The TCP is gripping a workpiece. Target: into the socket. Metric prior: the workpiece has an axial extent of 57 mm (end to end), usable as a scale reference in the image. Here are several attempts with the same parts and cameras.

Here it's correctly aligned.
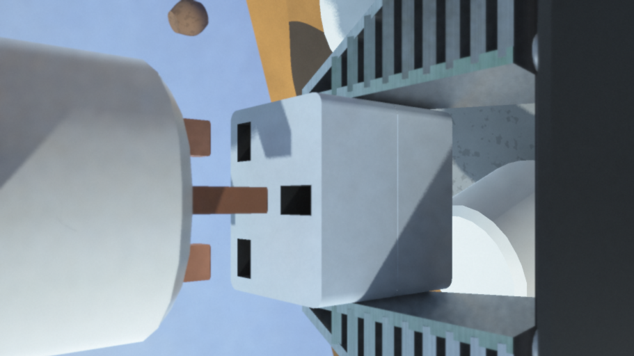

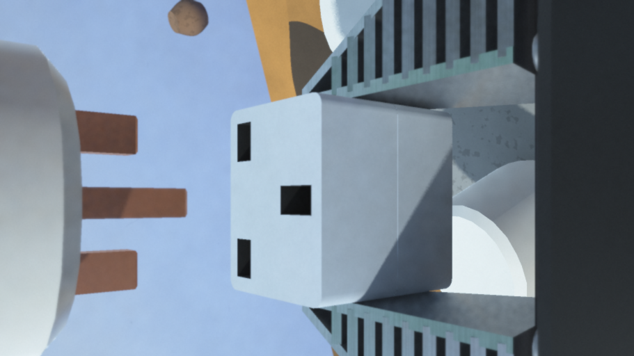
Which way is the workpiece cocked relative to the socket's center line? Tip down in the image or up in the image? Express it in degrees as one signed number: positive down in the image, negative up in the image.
0

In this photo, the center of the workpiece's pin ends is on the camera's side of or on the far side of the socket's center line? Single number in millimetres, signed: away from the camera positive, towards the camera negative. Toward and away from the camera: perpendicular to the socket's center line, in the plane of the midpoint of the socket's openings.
0.0

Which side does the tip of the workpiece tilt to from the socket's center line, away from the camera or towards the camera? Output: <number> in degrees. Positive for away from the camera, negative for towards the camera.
0

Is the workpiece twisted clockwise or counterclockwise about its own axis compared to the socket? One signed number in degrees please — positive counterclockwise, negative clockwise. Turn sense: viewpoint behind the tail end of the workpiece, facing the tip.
0

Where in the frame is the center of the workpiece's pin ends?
[156, 202]

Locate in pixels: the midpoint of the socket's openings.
[271, 200]

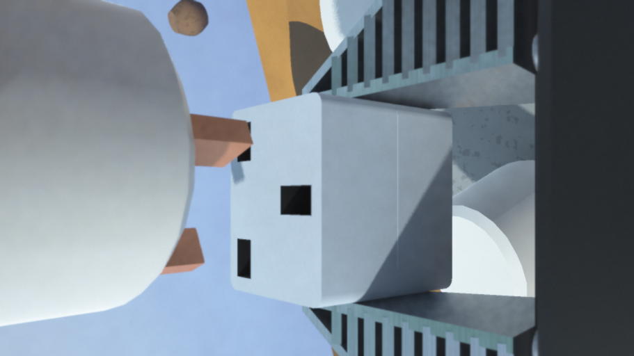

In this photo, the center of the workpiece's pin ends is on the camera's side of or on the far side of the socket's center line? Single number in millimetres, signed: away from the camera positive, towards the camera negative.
0.2

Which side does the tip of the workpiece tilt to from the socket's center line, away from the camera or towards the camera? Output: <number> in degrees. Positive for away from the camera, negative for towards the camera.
9

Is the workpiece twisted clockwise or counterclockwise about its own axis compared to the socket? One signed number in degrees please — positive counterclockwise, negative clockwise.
24

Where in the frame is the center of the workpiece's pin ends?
[210, 165]

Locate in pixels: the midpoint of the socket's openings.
[271, 200]

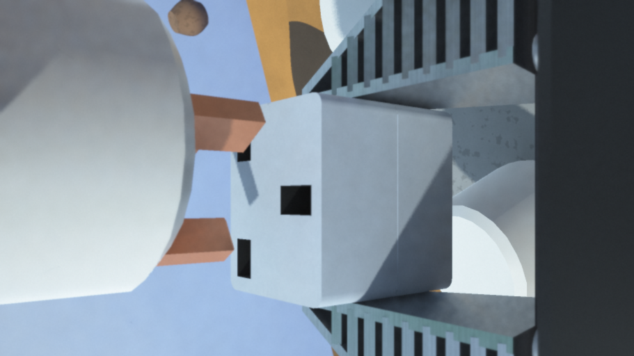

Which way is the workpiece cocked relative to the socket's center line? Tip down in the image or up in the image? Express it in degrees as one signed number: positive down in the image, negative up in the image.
0

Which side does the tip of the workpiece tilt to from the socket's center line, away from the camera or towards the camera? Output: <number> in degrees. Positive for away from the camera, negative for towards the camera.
0

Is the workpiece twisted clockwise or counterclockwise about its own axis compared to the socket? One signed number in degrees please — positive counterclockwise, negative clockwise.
31

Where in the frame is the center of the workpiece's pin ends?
[233, 154]

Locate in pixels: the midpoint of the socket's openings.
[271, 200]

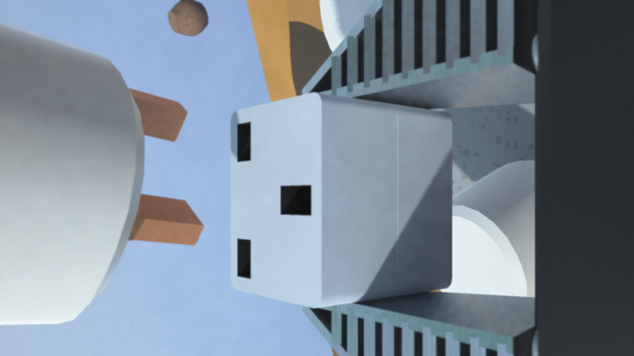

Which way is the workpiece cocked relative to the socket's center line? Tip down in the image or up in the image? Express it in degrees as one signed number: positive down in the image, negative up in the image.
8

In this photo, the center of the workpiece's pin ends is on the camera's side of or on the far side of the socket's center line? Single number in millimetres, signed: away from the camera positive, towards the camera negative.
12.1

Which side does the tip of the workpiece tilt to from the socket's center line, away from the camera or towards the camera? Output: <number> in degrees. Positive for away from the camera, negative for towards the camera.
6

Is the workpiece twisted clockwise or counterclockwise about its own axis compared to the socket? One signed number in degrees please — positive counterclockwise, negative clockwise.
-31

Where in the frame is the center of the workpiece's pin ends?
[175, 199]

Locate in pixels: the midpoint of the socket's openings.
[271, 200]

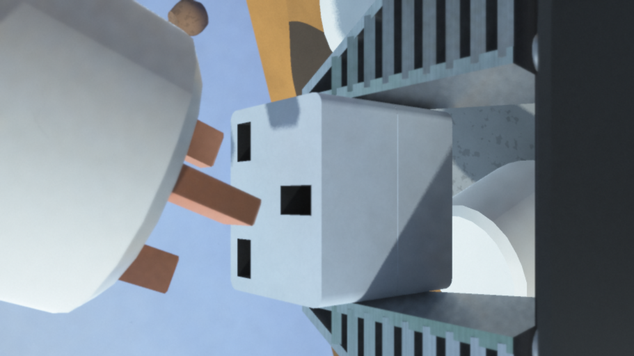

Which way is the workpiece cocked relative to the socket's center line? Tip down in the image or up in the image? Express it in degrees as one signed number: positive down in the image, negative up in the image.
22

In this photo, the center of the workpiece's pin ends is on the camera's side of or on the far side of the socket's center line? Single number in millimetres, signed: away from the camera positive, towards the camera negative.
-5.3

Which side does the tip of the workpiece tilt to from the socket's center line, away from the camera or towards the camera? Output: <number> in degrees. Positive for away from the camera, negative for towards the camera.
1

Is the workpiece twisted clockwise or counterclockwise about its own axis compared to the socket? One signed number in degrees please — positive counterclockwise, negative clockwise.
0

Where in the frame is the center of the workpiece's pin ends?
[219, 212]

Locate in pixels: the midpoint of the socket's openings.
[271, 200]

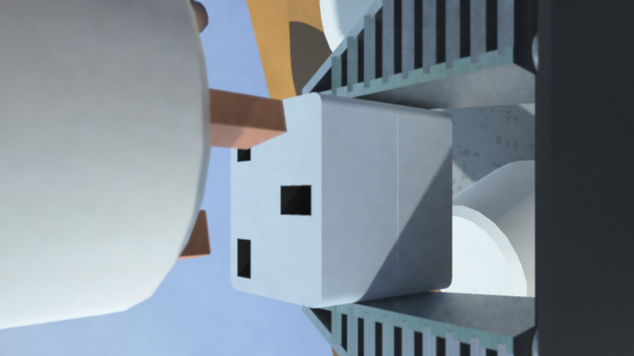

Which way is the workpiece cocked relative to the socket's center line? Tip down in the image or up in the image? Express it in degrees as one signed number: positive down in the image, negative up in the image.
0

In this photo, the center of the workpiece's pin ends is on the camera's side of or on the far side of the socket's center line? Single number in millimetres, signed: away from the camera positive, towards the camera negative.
-16.9

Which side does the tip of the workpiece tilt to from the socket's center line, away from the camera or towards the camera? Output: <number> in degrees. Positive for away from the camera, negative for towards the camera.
7

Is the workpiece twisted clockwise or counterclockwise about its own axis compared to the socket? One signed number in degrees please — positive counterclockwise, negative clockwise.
12

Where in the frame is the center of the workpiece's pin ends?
[232, 142]

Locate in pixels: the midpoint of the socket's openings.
[271, 200]

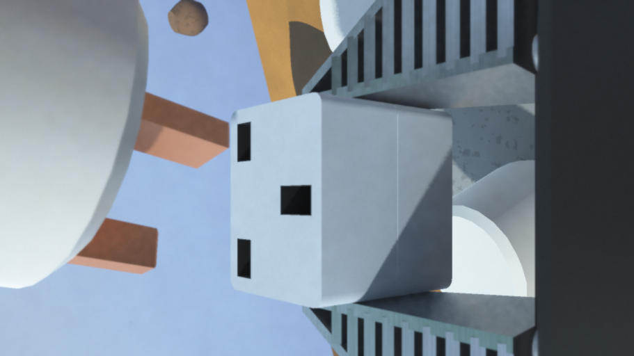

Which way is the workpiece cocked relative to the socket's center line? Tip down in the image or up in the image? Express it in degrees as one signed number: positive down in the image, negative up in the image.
13

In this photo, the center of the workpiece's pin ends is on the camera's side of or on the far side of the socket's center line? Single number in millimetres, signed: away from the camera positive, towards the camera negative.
-4.7

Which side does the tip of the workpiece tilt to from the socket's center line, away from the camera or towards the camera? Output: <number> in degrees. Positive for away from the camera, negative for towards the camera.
3

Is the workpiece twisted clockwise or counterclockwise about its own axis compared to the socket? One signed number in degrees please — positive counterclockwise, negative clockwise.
19

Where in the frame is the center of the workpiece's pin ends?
[187, 165]

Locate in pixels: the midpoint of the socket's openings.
[271, 200]
